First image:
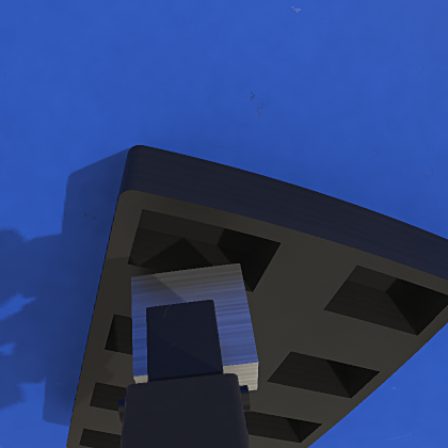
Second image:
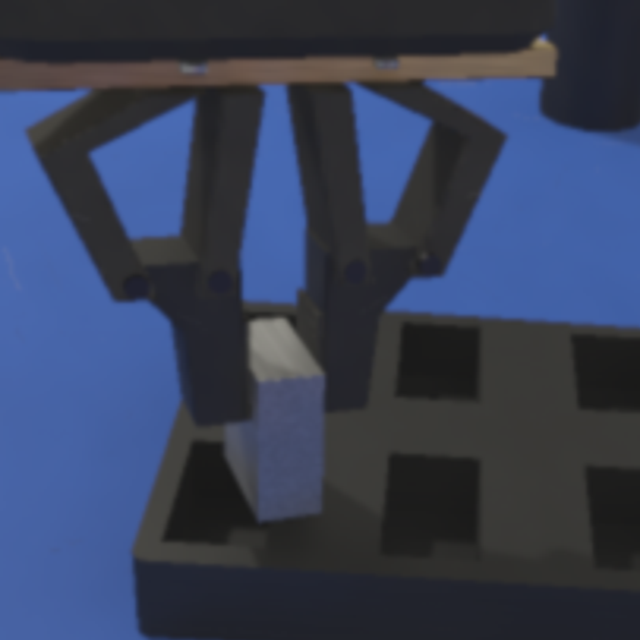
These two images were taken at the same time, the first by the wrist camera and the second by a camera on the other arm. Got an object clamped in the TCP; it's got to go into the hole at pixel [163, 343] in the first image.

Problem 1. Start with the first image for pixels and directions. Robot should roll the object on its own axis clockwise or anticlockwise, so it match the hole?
clockwise

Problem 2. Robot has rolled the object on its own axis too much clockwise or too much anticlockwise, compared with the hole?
anticlockwise

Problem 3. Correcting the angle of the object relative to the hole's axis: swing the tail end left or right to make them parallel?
Left

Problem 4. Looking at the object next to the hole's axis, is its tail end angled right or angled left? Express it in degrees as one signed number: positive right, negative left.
6.9

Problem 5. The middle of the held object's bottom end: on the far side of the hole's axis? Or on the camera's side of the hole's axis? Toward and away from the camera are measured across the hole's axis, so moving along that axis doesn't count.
Camera's side
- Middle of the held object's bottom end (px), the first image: [187, 285]
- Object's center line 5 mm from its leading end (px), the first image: [189, 299]
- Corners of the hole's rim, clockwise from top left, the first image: [113, 313], [226, 337], [206, 369], [104, 349]
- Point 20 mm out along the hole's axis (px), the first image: [158, 396]
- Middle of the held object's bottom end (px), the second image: [271, 483]
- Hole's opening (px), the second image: [432, 504]
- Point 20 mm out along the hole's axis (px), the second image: [438, 425]
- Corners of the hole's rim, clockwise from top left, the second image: [389, 452], [481, 458], [480, 561], [378, 555]
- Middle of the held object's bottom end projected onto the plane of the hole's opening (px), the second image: [272, 497]
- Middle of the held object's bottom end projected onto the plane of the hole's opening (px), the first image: [188, 275]

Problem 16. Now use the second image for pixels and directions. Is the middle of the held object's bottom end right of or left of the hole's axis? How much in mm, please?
33.7 mm left

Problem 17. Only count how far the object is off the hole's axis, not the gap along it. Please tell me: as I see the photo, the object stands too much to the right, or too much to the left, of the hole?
Too much to the left
